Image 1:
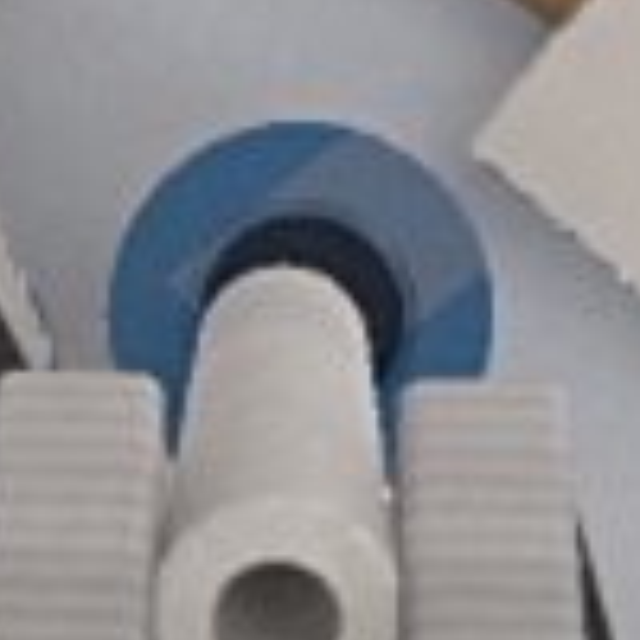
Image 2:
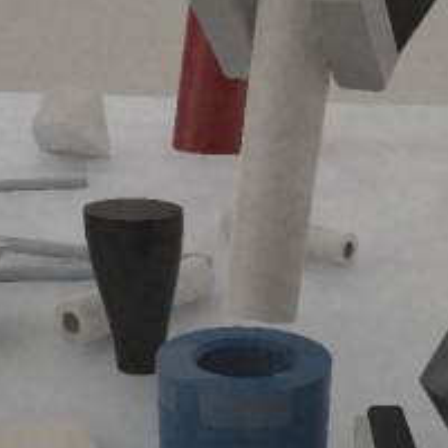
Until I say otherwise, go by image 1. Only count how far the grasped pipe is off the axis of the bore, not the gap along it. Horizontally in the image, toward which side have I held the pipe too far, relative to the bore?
The left.
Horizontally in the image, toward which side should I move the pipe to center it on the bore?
The right.
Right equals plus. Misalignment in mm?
-1.3 mm
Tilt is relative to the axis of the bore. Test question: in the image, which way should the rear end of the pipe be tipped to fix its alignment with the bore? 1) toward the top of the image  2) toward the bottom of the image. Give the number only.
1
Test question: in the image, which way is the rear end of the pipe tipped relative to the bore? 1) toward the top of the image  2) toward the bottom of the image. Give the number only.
2
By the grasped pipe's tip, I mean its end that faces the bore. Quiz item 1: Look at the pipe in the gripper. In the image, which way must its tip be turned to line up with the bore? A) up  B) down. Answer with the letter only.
B
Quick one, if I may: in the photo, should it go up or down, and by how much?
Up, 2.3 mm
